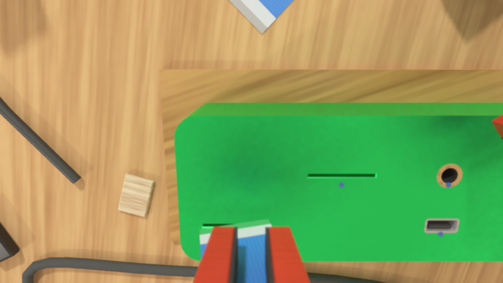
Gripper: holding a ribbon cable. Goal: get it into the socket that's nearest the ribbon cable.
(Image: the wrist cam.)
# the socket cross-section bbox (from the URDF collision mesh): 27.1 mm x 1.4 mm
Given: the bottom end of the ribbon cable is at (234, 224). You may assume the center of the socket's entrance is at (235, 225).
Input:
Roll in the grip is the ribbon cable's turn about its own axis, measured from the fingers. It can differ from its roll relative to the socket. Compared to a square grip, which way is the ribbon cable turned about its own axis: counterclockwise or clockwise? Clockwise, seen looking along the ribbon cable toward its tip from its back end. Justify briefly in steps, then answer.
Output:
Across its tip, its midline runs from (201, 229) to (266, 219)
Square in the fingers, that would run from (200, 227) to (266, 221)
So it's rolled about 4° counterclockwise
=> counterclockwise
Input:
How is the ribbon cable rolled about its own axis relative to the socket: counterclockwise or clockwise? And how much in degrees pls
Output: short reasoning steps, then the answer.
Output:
Across its tip, its midline runs from (201, 229) to (266, 219)
Matched to the socket, that would run from (200, 227) to (266, 221)
So it's rolled about 4° counterclockwise
=> counterclockwise, 4°
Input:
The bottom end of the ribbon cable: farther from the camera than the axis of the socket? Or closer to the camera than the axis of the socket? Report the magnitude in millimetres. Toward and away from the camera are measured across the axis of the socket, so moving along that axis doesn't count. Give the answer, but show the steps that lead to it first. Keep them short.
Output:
Tip at (234, 224), socket at (235, 225)
Gap along the axis ≈ 10.6 mm
Pushed straight in, it lands at (235, 212)
Its miss has a component of 13.7 px closer to the camera
Scale that way ≈ 2.21 px/mm
Offset = 13.7 / 2.21 = 6.2 mm
=> closer, 6.2 mm
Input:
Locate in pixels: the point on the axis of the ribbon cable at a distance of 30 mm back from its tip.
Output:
(248, 275)
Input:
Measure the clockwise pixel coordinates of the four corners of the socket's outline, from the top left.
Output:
(202, 224), (267, 224), (267, 227), (202, 227)
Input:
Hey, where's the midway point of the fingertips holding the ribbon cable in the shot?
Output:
(251, 261)
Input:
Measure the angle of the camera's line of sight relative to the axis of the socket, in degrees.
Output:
29°
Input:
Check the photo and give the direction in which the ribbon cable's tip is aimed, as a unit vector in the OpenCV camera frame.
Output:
[-0.19, -0.24, 0.95]
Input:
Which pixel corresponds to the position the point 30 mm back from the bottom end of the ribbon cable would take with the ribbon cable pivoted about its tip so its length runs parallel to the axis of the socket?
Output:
(228, 276)
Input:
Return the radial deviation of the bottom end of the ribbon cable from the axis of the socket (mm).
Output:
6.2 mm
